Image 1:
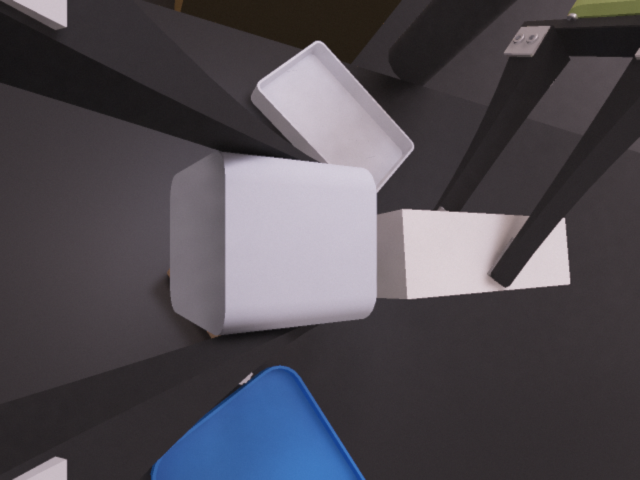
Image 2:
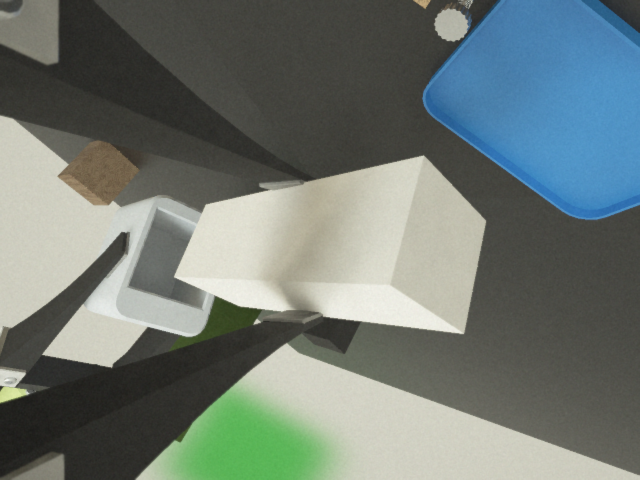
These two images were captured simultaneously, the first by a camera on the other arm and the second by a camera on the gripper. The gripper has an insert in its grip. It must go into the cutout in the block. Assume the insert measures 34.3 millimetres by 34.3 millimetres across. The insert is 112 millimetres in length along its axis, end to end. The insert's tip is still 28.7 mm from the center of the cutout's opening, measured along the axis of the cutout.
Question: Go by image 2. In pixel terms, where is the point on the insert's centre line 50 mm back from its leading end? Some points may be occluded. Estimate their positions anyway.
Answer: (293, 254)

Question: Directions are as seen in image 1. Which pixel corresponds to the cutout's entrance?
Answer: (321, 242)

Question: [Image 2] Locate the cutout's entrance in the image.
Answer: (181, 260)

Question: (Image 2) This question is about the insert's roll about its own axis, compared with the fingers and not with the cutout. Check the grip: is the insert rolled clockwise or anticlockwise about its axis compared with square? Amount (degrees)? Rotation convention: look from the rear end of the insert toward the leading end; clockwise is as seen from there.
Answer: Clockwise, 26 degrees

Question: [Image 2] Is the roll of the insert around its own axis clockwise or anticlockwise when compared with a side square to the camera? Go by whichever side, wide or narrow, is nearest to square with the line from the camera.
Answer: Clockwise

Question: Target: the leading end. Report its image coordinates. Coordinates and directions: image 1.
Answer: (376, 256)

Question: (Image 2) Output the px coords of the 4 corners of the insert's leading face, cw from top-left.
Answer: (205, 204), (264, 239), (239, 306), (174, 276)

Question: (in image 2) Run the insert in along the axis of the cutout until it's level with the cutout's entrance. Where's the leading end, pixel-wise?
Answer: (193, 257)

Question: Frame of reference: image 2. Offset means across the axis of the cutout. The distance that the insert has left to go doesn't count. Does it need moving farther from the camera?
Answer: No.

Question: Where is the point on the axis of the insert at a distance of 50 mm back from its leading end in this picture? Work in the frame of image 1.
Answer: (459, 254)

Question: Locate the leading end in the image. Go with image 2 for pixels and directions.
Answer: (223, 256)

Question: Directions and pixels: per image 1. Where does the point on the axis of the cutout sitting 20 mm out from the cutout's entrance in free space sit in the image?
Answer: (364, 242)

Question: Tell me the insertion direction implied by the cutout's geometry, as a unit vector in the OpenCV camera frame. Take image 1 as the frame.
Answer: [-0.85, 0.00, -0.52]

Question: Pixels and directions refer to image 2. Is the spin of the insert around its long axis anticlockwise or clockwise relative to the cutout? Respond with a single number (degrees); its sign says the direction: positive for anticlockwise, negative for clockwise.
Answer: -5

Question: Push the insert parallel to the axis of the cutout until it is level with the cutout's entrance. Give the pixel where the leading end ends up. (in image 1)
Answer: (317, 257)
